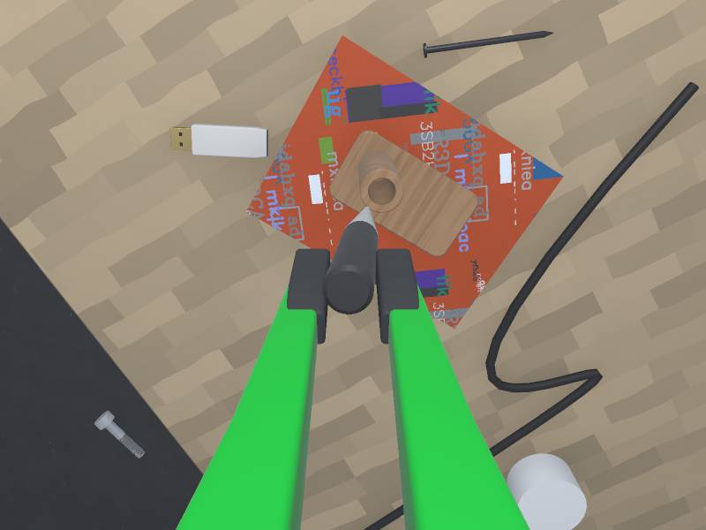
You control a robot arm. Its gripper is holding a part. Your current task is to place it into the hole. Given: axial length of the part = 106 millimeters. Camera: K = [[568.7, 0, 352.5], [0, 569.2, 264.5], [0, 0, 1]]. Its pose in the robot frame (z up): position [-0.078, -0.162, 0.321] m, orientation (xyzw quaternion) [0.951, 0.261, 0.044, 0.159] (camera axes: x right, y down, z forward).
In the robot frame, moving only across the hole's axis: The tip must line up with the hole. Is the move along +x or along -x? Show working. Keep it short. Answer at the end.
Move right ≈ 6.7 mm, along [0.86, 0.51, 0.00]
Move toward the bottom of the picture ≈ -2.3 mm, along [0.51, -0.86, 0.00]
x: 6.7 × 0.86 + -2.3 × 0.51 = 4.6 mm
Final answer: +x

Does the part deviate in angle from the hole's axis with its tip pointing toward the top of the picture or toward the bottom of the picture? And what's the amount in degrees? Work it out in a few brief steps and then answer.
Tip at (366, 209)
50 mm back along its center line: (360, 235)
If it were straight, that would be at (370, 249)
The difference has a component of 13.1 px toward the top of the picture
At about 3.26 px/mm, that's 13.1 / 3.26 = 4.0 mm
Its back end leans asin(4.0 / 50) = 5° that way, so its tip points toward the bottom of the picture
Final answer: Down, 5°

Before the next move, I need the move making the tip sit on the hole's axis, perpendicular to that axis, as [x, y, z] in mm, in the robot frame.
[4.5, 5.4, 0.0]

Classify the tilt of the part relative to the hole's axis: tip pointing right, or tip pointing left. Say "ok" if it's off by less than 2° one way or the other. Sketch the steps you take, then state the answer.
Tip at (366, 209)
50 mm back along its center line: (360, 235)
If it were straight, that would be at (370, 249)
The difference has a component of 10.2 px left
At about 3.4 px/mm, that's 10.2 / 3.4 = 3.0 mm
Its back end leans asin(3.0 / 50) = 3° that way, so its tip points right
Final answer: Right

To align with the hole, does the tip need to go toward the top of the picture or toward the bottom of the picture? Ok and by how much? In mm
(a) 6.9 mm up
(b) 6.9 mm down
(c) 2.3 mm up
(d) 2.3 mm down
c

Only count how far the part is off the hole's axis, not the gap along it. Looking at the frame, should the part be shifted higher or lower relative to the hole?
Higher

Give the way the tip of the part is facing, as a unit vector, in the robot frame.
[0.09, -0.04, -0.99]

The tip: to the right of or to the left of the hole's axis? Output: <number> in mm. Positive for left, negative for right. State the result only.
6.7

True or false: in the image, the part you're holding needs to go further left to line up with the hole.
False

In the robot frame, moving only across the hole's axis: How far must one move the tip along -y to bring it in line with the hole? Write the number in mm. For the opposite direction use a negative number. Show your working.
Move right ≈ 6.7 mm, along [0.86, 0.51, 0.00]
Move toward the bottom of the picture ≈ -2.3 mm, along [0.51, -0.86, 0.00]
y: 6.7 × 0.51 + -2.3 × -0.86 = 5.4 mm
Final answer: -5.4

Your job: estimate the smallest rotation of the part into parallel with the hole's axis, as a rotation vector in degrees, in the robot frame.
[2, 5, 0]
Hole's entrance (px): (381, 191)
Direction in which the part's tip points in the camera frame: [0.06, -0.25, 0.97]

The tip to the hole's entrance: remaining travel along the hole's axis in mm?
Unclear when looking along the axis: probably 2 to 27 mm. A look from the side would help.
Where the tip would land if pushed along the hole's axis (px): (365, 196)
